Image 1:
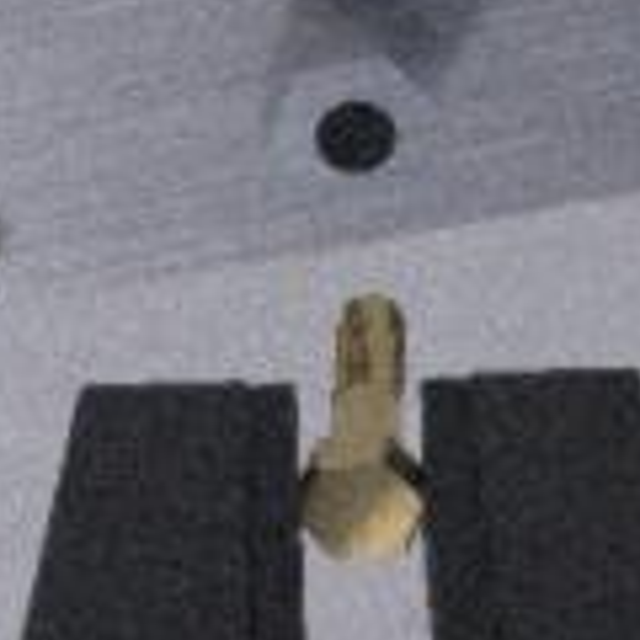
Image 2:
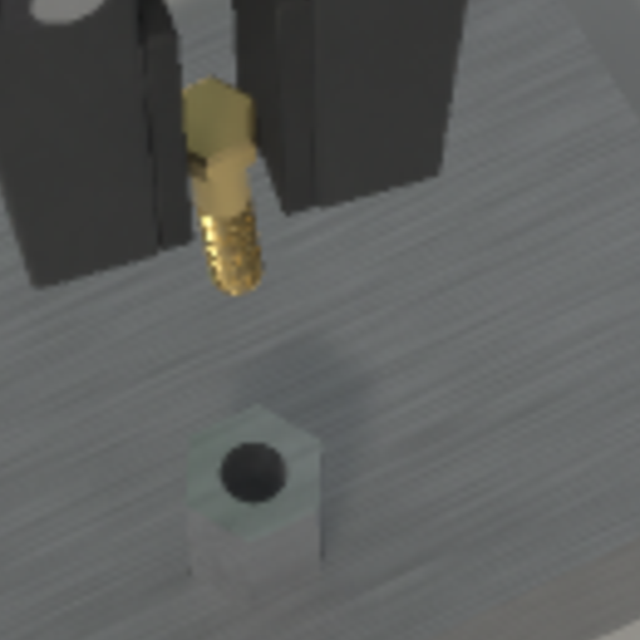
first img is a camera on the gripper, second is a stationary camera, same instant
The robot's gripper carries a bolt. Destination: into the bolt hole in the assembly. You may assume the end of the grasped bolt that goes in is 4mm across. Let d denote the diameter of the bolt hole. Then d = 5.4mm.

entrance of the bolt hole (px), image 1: [355, 137]
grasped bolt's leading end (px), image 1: [371, 322]
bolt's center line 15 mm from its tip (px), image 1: [364, 450]
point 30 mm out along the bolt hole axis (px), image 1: [372, 357]
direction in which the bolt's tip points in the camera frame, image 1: [0.12, -0.44, 0.89]
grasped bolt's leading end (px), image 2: [236, 272]
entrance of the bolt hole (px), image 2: [253, 472]
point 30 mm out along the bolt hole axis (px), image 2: [244, 289]
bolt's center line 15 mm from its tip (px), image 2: [217, 166]
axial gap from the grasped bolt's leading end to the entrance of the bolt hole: 0.0293 m
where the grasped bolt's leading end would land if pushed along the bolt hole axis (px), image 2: [246, 452]
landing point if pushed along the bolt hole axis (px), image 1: [355, 111]
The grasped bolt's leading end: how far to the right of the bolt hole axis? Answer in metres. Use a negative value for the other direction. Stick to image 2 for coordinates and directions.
-0.0005
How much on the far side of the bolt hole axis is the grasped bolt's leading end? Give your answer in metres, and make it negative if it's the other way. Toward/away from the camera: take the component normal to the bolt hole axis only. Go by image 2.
0.0018
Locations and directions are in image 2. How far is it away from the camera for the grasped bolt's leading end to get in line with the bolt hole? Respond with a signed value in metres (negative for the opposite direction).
-0.0018
